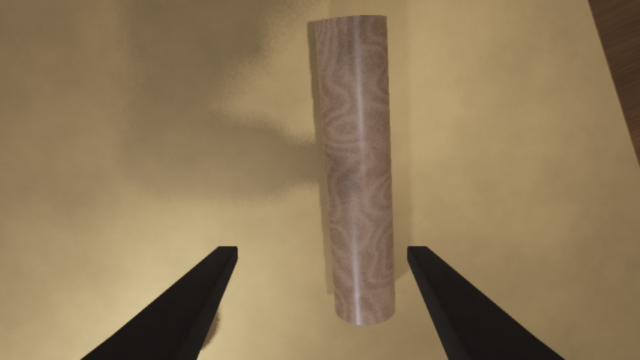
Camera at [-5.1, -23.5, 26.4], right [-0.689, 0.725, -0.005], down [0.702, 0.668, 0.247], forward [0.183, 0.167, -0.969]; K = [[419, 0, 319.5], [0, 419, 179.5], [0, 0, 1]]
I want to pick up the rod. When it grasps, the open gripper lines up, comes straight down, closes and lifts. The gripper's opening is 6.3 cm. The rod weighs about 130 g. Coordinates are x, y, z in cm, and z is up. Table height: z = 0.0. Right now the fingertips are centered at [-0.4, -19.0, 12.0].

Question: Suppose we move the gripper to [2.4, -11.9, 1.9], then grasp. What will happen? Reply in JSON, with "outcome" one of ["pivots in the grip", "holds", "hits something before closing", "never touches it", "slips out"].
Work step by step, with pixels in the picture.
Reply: Open fingertips: [323, 287] and [421, 287]
Their height above the table: 1.9 cm
Way in: clear.
The fingers overlap it by 2.1 cm from their tips.
Width at the pads: 3.9 cm
Once gripped, the pads press on it about 5° from head-on.
Weight: about 130 g
Center of mass: [358, 176], 7.5 cm horizontally from the middle of where it's gripped
The pads can hold that.
Answer: {"outcome": "holds"}

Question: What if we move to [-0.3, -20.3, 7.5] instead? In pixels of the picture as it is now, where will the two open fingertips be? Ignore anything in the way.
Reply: [233, 198] and [367, 198]

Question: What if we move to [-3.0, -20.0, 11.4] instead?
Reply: [266, 182] and [436, 182]

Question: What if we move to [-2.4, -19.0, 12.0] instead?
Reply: [272, 217] and [445, 217]

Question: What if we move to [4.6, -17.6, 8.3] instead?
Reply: [207, 309] and [337, 309]

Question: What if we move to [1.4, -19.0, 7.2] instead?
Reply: [231, 237] and [359, 237]

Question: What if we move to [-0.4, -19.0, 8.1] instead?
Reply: [254, 217] and [390, 217]

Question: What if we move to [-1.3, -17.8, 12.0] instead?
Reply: [278, 257] and [447, 257]

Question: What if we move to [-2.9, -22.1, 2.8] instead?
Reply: [256, 120] and [369, 120]
